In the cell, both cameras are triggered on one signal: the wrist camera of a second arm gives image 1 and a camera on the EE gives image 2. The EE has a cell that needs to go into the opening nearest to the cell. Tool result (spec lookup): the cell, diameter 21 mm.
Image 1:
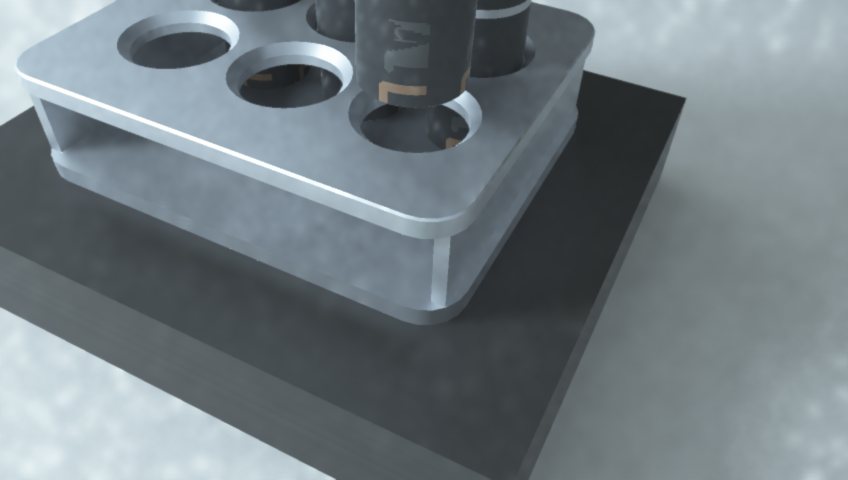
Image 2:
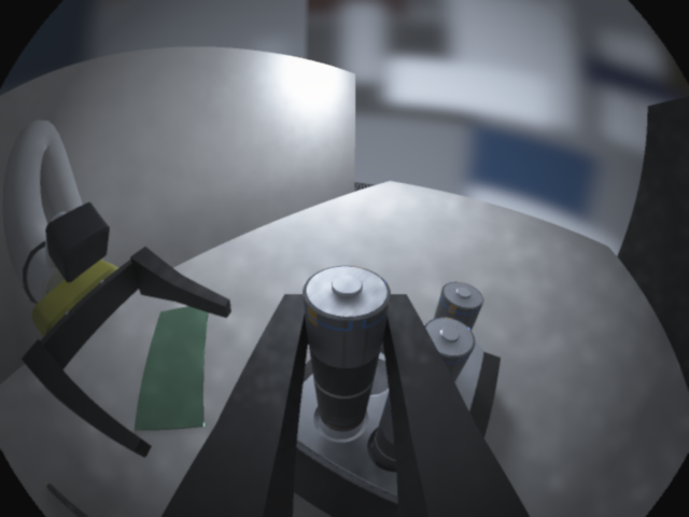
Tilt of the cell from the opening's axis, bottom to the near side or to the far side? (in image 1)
Near side

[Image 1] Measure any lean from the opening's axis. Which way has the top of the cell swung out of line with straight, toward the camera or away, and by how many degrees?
Away from the camera, 1.6°

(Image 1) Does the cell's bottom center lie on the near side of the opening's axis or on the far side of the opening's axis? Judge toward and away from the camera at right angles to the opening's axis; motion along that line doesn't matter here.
Far side

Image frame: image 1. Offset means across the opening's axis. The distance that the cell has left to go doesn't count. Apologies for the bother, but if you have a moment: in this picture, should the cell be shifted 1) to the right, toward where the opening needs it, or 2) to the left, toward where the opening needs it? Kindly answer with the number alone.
1

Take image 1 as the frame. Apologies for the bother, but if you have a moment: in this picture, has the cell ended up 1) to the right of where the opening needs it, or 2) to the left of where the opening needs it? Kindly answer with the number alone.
2
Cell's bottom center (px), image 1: x=412, y=78
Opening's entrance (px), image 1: x=415, y=112
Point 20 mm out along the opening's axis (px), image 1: x=417, y=14
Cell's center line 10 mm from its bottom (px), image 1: x=414, y=28
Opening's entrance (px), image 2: x=341, y=417
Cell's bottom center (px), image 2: x=342, y=410
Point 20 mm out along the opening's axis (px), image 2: x=340, y=399
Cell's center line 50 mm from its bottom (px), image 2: x=344, y=342
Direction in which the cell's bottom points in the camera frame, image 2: [-0.03, 0.84, 0.55]
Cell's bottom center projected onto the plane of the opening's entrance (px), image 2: x=342, y=416
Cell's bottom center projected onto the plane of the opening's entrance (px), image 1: x=411, y=110
